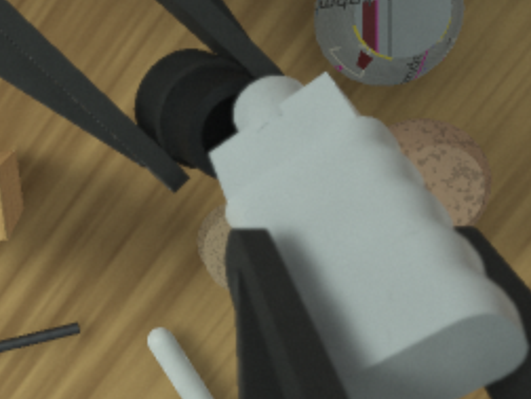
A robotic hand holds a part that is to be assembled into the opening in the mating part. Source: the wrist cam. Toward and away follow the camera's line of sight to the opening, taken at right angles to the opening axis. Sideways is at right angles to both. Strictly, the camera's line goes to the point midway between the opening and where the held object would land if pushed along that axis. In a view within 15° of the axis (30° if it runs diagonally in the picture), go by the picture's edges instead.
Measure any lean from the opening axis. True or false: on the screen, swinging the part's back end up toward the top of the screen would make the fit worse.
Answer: False

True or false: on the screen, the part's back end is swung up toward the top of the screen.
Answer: False

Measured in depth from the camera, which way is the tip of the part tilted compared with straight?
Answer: Away from the camera

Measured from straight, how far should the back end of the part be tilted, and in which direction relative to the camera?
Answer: 3.7°, away from the camera

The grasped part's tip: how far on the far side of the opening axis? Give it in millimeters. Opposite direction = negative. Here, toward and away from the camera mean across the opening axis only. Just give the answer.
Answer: 2

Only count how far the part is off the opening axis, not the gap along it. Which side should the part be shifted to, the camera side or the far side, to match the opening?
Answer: The camera side, 2 mm.

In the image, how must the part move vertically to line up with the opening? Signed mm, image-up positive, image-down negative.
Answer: -7 mm

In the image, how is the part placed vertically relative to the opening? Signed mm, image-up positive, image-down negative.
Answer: +7 mm

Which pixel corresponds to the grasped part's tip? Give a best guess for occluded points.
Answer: (270, 107)

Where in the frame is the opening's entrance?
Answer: (236, 130)

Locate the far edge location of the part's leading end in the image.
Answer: (297, 122)

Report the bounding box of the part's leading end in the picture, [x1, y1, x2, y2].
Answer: [234, 75, 306, 137]

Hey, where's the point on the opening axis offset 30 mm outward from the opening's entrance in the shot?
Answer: (327, 181)

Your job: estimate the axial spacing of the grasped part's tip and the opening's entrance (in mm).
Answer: 3 mm

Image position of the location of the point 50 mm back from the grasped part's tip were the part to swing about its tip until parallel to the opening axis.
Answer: (463, 197)
